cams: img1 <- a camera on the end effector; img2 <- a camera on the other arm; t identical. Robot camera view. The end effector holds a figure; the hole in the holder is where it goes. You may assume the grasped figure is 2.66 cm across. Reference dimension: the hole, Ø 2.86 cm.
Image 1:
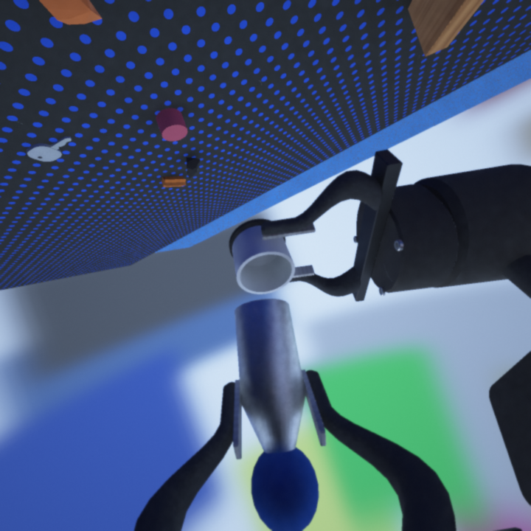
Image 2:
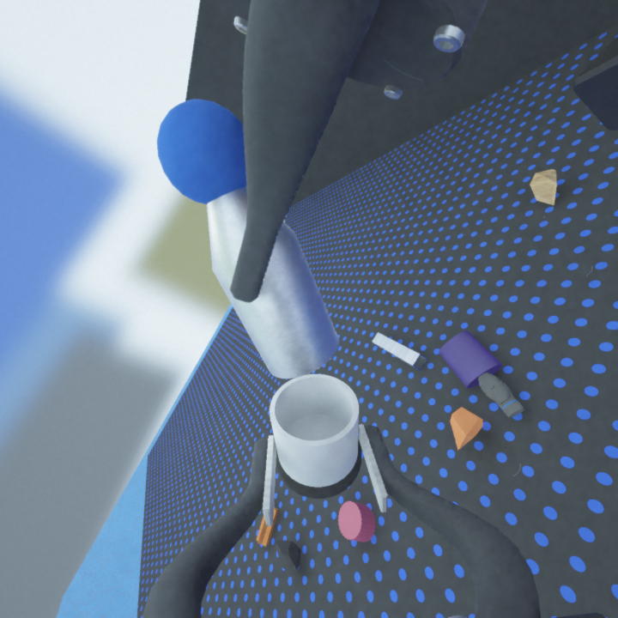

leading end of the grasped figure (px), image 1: (261, 308)
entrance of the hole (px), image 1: (266, 274)
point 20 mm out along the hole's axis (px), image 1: (274, 304)
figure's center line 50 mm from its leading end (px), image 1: (277, 432)
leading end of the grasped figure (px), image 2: (303, 352)
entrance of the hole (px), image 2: (313, 405)
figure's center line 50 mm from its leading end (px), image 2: (235, 213)
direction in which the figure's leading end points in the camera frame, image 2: [0.39, 0.84, 0.37]
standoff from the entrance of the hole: 19.2 mm
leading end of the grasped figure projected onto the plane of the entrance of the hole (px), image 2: (307, 392)
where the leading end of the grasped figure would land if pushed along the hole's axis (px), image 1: (255, 279)
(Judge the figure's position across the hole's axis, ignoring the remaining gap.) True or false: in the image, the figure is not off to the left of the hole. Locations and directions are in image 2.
False
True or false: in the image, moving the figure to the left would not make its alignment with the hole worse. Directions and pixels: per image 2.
False
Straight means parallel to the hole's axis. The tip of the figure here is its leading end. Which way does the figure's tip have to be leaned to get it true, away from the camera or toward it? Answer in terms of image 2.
Away
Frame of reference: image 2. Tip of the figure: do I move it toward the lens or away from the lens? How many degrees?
Away from the lens, 6°
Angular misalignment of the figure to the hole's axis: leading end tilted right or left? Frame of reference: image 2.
right
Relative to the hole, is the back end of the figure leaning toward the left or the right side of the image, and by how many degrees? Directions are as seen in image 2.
Toward the left side, 17 degrees
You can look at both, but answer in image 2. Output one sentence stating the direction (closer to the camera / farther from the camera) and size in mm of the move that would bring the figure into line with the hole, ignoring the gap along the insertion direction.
Move it 6.4 mm closer to the camera.
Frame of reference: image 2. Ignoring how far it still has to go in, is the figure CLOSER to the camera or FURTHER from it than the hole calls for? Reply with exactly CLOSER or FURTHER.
FURTHER
